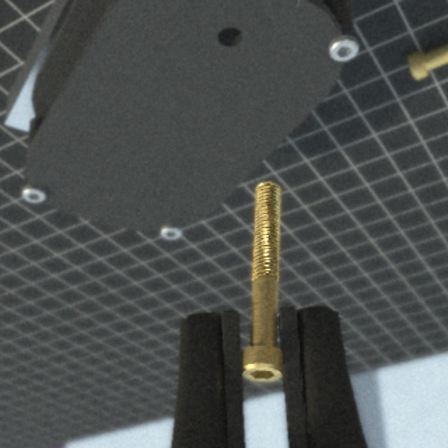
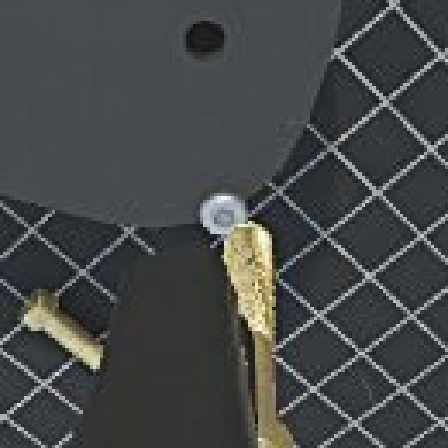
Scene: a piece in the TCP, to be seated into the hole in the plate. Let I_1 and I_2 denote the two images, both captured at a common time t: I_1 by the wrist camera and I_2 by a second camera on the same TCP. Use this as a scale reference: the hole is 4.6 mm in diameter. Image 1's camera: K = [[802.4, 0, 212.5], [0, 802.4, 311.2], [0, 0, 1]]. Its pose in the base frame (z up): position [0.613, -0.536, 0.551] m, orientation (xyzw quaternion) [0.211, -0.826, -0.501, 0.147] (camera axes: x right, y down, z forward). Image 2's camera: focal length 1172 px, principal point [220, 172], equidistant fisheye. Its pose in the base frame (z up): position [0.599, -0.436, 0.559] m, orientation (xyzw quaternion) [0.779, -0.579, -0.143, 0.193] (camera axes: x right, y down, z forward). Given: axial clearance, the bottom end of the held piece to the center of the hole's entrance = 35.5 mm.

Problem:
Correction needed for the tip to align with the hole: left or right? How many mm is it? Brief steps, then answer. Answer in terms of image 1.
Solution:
Tip at [268, 188], hole at [230, 37]
Gap along the axis ≈ 35.5 mm
Pushed straight in, it lands at [255, 23]
Its miss has a component of 26.4 px right
Scale that way ≈ 5.62 px/mm
Offset = 26.4 / 5.62 = 4.7 mm
Answer: 4.7 mm left

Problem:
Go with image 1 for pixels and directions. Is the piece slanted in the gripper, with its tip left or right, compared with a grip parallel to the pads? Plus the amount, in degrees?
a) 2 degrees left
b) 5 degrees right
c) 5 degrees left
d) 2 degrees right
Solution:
b

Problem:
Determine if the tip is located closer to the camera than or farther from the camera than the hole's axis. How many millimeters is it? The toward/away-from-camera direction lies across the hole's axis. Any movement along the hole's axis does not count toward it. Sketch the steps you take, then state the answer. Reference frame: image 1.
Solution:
Image 1: tip at [268, 188], hole at [230, 37]
Image 2: tip at [248, 243], hole at [204, 41]
Let g be the gap along the axis, d the offset away from image 1's camera, and s the offset to the right in image 1
s ≈ 4.7 mm
In image 1 it looks 22.8 mm out along the axis: 0.7 g + 0.72 d - 0.02 s = 22.8
In image 2 it looks 4.1 mm across the axis (right is positive): -0.94 d + 0.34 s = 4.1
Solving: g = 35.4 mm, d = -2.7 mm
Answer: 2.7 mm closer

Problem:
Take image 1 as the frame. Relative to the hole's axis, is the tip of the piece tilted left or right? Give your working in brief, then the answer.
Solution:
Tip at [268, 188]
30 mm back along its center line: [262, 366]
If it were straight, that would be at [281, 365]
The difference has a component of 19.2 px left
At about 7.18 px/mm, that's 19.2 / 7.18 = 2.7 mm
Its tail end leans asin(2.7 / 30) = 5° that way, so its tip points right
Answer: Right

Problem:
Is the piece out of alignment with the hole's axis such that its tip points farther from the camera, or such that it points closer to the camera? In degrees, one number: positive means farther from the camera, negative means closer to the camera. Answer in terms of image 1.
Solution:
0

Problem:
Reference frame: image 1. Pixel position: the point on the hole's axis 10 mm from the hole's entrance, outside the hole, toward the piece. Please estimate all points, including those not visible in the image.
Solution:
[232, 79]

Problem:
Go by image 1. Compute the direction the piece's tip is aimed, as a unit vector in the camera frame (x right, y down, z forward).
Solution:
[0.06, -0.89, 0.44]

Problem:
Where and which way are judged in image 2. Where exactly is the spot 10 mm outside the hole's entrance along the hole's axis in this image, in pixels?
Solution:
[203, 77]

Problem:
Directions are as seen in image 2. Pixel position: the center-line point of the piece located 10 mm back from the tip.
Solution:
[247, 303]

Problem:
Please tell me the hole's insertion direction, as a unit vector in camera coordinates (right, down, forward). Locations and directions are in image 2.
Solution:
[0.00, -0.47, 0.88]

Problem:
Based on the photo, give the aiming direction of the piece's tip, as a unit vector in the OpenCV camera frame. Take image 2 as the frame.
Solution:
[0.03, -0.39, 0.92]

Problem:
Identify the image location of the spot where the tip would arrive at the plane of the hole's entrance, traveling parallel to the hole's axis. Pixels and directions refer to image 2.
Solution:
[241, 72]
